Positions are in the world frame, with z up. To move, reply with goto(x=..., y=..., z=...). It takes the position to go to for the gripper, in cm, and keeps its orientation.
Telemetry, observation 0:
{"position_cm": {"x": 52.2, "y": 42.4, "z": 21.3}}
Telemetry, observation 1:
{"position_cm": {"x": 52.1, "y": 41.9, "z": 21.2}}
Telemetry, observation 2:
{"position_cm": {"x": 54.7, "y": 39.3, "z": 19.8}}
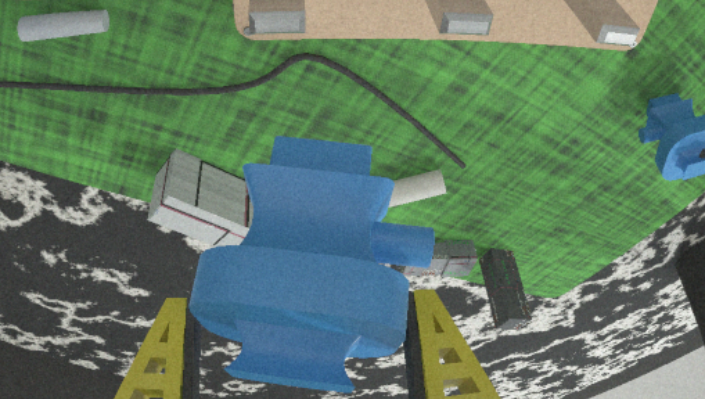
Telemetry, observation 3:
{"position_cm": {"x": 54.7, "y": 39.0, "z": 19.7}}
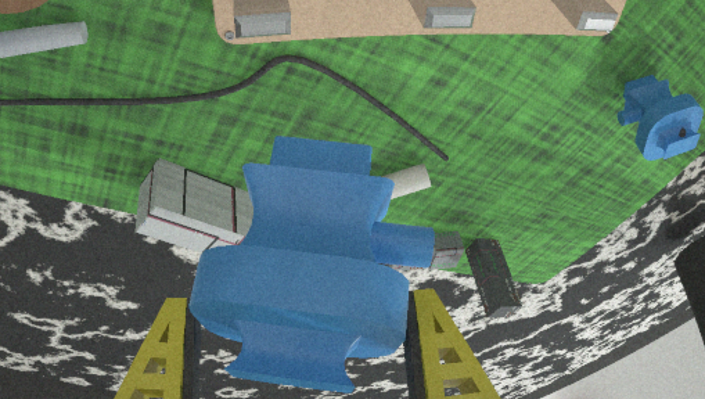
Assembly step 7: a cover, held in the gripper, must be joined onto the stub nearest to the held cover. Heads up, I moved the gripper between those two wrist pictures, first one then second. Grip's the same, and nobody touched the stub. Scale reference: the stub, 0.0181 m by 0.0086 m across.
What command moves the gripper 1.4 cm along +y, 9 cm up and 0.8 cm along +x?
goto(x=55.5, y=40.4, z=28.7)
